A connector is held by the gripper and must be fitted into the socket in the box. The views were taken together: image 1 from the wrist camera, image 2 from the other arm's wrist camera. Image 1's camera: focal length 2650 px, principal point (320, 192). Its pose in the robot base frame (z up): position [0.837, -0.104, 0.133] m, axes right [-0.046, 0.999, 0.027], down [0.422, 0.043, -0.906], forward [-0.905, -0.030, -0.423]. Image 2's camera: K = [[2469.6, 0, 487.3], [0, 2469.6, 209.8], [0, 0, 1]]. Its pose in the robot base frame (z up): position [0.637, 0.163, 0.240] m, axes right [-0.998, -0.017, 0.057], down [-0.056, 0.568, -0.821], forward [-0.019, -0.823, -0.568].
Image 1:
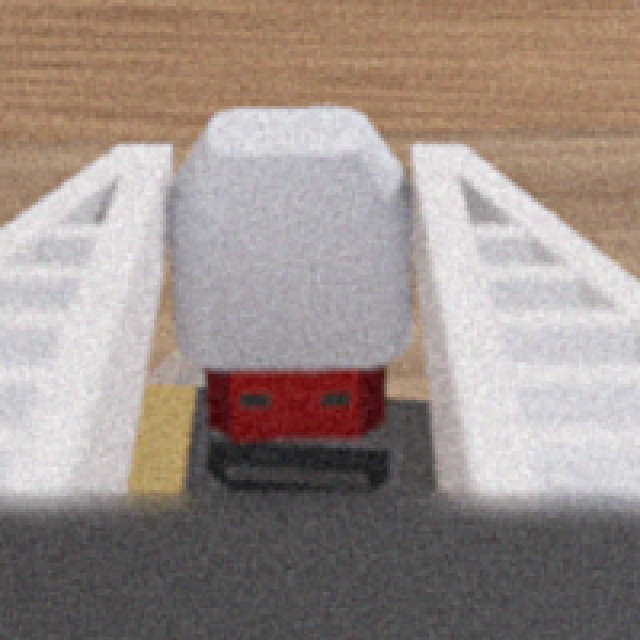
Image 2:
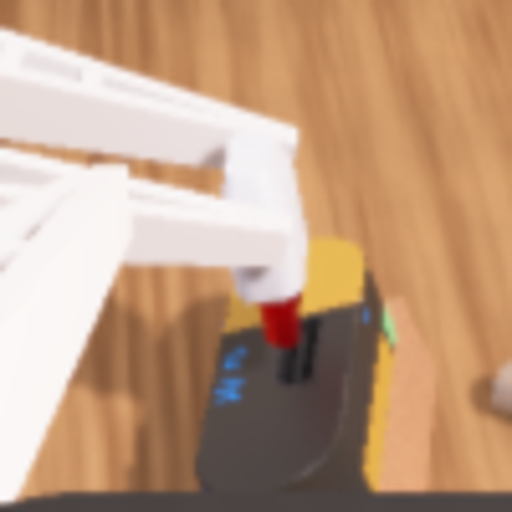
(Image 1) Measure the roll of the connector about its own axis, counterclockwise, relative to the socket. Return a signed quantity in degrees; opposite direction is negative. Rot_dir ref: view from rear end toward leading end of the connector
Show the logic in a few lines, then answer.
Across its leading end, its midline runs from (207, 424) to (387, 422)
Matched to the socket, that would run from (207, 420) to (386, 426)
So it's rolled about 4° counterclockwise
So: +4

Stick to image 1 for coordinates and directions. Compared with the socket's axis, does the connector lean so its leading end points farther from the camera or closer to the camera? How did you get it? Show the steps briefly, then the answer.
If it were straight, the connector would be seen about 39° from end-on
It's seen about 49° from end-on
Its rear end leans 49 - 39 = 10° farther from the camera, so its leading end points closer to the camera
So: Closer

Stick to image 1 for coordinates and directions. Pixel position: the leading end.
(297, 423)

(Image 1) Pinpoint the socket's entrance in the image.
(297, 470)

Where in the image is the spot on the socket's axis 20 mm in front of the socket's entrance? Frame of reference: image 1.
(295, 302)

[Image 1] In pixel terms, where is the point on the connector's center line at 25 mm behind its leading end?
(288, 160)

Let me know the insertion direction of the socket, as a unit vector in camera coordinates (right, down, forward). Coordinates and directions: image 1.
[0.00, 0.70, 0.72]

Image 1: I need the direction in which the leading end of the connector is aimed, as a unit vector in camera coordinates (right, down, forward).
[0.02, 0.81, 0.58]

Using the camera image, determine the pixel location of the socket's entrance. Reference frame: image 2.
(298, 352)

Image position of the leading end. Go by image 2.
(284, 320)

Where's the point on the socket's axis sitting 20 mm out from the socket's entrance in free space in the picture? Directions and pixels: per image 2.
(247, 240)

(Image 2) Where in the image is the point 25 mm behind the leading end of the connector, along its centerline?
(252, 169)

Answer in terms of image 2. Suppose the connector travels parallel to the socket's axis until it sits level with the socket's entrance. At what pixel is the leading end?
(298, 352)

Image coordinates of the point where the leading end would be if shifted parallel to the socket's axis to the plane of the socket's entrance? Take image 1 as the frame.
(297, 469)

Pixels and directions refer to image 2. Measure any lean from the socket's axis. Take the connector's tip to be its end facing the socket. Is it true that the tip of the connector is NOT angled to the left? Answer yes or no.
no
